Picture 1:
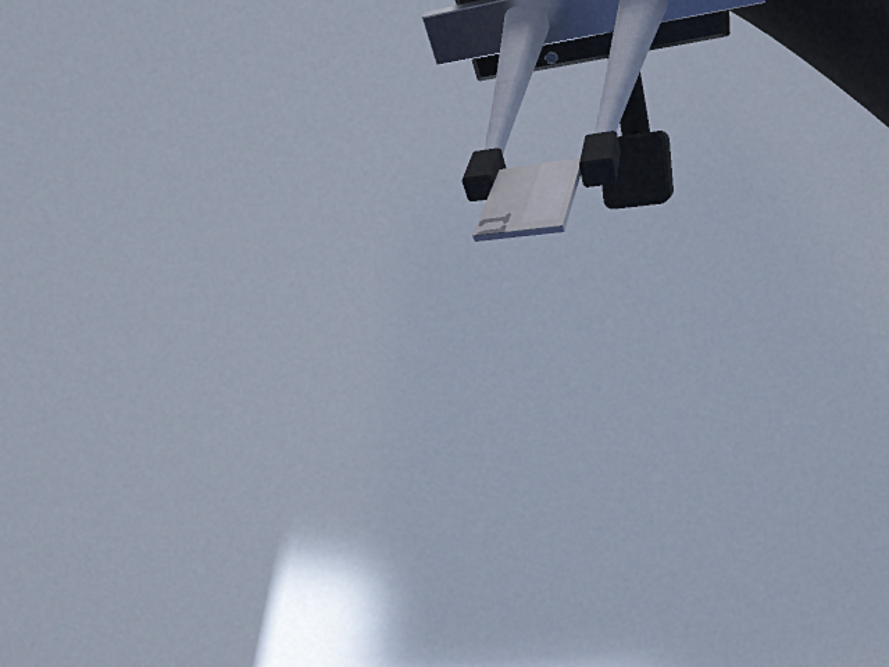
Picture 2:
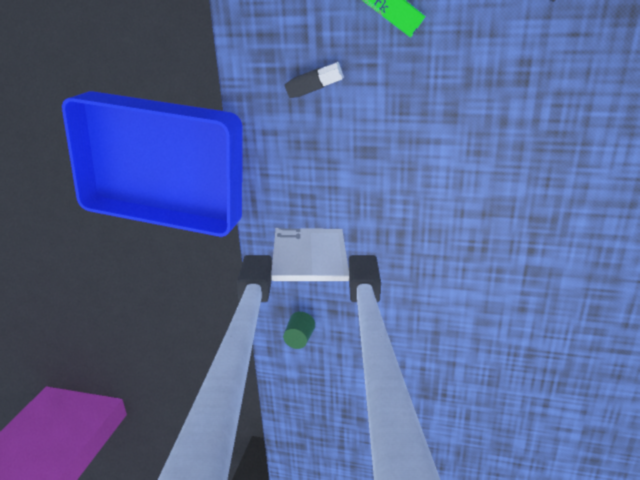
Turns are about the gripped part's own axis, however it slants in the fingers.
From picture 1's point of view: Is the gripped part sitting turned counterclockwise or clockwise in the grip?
Counterclockwise
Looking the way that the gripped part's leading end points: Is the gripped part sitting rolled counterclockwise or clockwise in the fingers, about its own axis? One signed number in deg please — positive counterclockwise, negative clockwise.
-2
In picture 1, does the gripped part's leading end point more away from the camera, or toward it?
Toward
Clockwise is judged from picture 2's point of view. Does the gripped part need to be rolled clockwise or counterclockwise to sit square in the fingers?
Counterclockwise
